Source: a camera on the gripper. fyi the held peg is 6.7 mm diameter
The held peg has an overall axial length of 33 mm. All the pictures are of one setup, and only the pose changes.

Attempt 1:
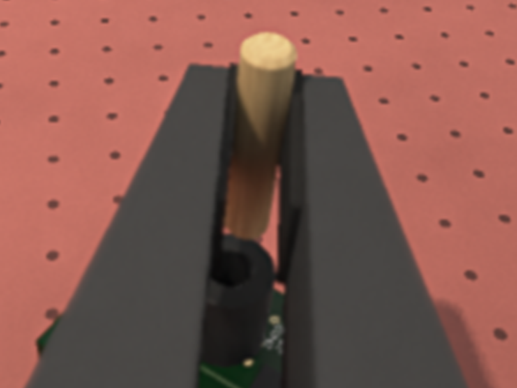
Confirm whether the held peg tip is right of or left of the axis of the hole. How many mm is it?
Right, 1.6 mm

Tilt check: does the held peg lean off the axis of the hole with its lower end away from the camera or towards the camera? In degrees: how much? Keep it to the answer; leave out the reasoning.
Away, 2°

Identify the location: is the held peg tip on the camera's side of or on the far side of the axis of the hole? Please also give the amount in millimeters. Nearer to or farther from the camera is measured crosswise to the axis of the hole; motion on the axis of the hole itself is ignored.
Far side, 3.4 mm
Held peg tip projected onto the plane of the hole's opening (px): (242, 251)

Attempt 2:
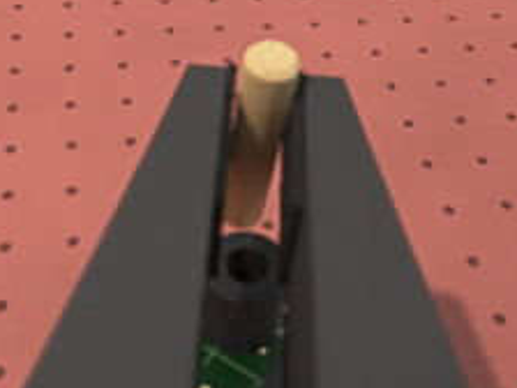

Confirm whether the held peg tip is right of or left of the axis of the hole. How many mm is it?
Left, 2.2 mm

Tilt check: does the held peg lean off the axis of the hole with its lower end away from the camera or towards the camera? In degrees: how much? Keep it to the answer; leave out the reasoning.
Away, 5°

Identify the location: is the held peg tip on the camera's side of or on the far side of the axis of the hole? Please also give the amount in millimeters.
Far side, 1.4 mm
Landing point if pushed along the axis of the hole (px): (234, 255)

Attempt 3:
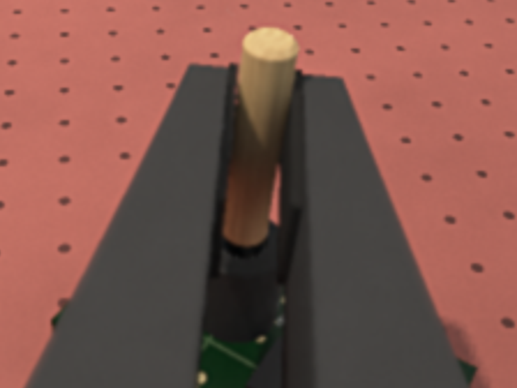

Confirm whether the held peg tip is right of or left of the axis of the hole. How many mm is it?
0.0 mm

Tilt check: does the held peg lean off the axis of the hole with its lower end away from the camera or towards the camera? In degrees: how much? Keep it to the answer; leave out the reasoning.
Away, 1°

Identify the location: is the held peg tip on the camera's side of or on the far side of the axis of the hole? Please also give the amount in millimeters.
Camera's side, 3.2 mm
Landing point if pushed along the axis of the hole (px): (241, 256)

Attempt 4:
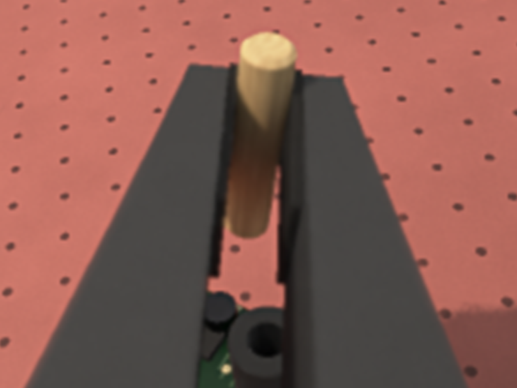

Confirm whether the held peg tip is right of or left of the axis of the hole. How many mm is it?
Left, 1.2 mm

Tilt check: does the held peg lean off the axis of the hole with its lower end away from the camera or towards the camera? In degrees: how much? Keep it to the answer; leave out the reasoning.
Away, 1°

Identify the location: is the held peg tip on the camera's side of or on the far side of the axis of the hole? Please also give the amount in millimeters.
Far side, 1.6 mm
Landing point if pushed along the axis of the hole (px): (259, 331)

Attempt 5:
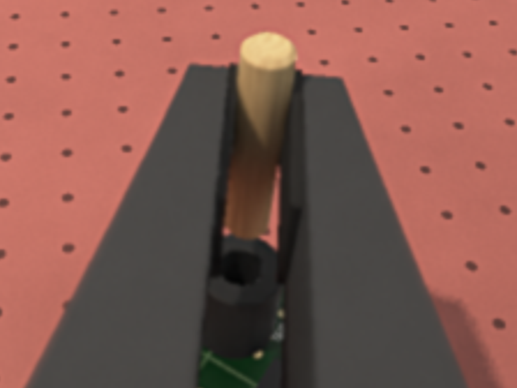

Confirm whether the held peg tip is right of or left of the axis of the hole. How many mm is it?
0.0 mm

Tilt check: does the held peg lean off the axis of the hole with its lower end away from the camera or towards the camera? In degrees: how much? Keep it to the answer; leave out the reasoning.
0°

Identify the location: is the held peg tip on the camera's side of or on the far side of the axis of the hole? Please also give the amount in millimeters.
0.0 mm
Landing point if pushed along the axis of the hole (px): (240, 266)

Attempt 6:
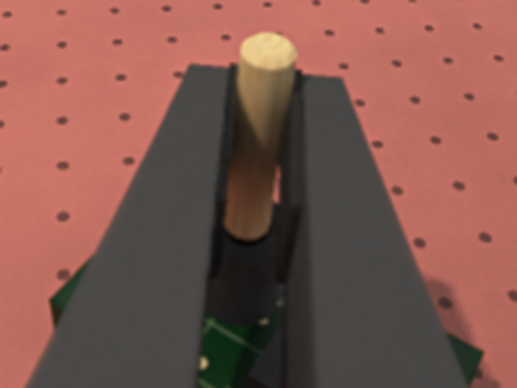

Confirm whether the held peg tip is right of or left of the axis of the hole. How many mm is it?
Left, 0.1 mm

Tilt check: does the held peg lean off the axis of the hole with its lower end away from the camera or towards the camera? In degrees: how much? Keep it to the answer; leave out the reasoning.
0°

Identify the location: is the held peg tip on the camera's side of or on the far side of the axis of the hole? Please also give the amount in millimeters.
Far side, 0.1 mm
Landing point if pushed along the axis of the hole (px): (246, 225)

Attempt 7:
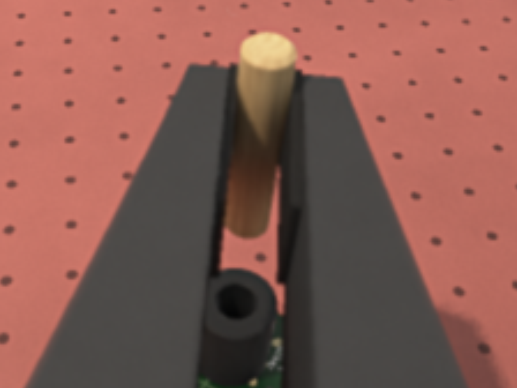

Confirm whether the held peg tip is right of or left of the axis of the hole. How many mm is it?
0.0 mm

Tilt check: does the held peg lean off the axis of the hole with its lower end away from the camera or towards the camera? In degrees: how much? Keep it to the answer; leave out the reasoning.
0°

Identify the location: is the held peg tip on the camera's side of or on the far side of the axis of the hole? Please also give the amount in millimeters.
0.0 mm
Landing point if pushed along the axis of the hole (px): (236, 300)

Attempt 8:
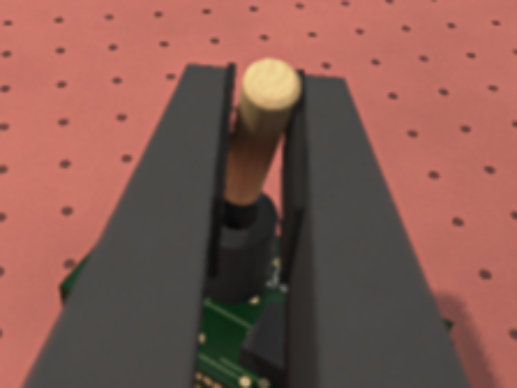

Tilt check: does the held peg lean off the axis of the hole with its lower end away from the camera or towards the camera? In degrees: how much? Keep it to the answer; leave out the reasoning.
Away, 20°

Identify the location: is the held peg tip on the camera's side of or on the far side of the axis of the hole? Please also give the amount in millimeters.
Camera's side, 1.6 mm
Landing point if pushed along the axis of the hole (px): (236, 220)
